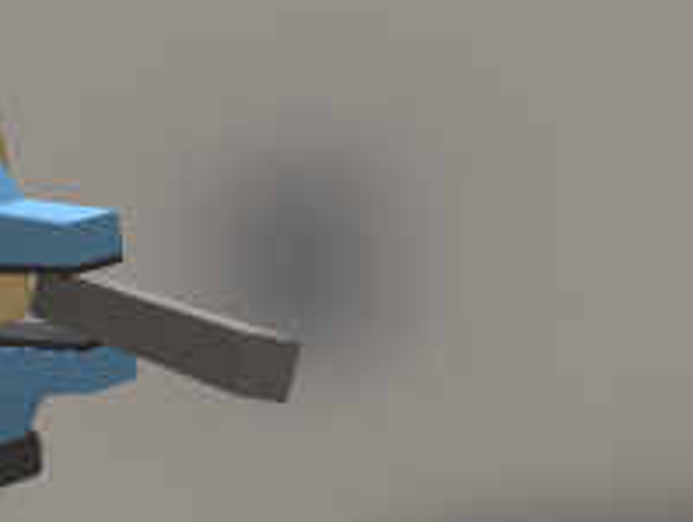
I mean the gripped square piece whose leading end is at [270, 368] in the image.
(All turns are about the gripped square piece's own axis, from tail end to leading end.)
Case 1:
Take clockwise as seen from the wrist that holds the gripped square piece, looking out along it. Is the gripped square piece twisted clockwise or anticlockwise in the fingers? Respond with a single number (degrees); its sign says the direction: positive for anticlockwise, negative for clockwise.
20
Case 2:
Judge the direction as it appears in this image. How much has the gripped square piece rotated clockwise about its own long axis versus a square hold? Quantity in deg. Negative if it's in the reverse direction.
20
